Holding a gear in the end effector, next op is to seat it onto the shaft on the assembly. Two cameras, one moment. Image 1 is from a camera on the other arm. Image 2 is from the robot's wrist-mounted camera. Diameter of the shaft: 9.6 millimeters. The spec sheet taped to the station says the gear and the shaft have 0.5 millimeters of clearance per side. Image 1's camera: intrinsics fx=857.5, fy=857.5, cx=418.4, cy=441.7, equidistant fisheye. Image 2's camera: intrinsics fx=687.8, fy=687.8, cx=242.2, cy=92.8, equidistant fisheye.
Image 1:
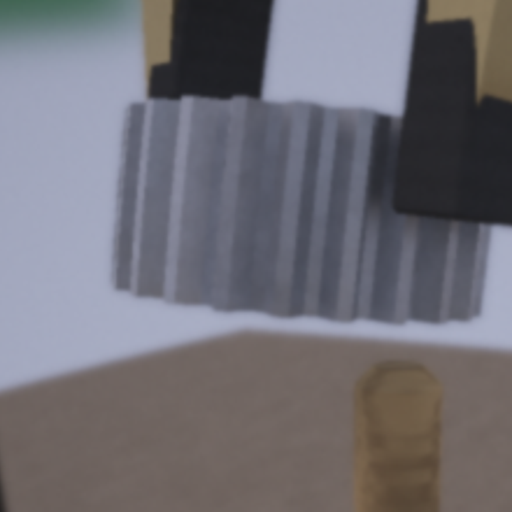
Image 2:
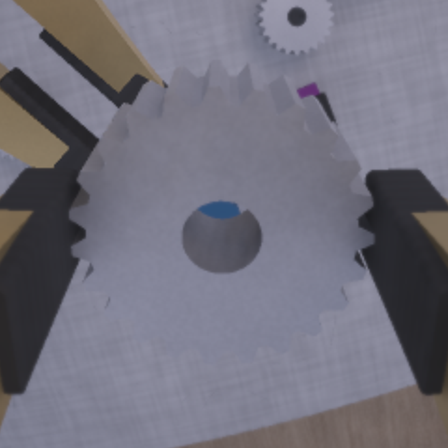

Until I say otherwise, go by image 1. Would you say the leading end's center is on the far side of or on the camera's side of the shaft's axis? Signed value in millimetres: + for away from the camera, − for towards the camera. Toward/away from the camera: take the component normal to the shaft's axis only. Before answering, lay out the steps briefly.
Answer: Image 1: leading end at (296, 294), shaft at (398, 365)
Image 2: leading end at (222, 188), shaft at (154, 207)
Let g be the gap along the axis, d the offset away from image 1's camera, and s the offset to the right in image 1
s ≈ -11.1 mm
In image 1 it looks 7.8 mm out along the axis: 0.98 g + 0.18 d + 0.01 s = 7.8
In image 2 it looks 10.2 mm across the axis (right is positive): 0.84 d - 0.54 s = 10.2
Solving: g = 7.2 mm, d = 5.0 mm
=> 5.0

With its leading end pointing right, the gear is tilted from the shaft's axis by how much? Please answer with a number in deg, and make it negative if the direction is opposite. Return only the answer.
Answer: -6
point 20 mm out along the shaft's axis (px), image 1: (401, 176)
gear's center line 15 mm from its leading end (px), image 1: (310, 159)
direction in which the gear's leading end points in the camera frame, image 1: [-0.12, 0.96, 0.26]
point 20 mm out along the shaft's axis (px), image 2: (150, 250)
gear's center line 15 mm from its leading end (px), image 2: (221, 226)
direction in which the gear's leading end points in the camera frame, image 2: [-0.03, -0.22, 0.98]
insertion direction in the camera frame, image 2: [-0.09, -0.15, 0.98]
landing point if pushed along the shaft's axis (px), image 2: (219, 176)
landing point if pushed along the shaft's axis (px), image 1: (296, 357)
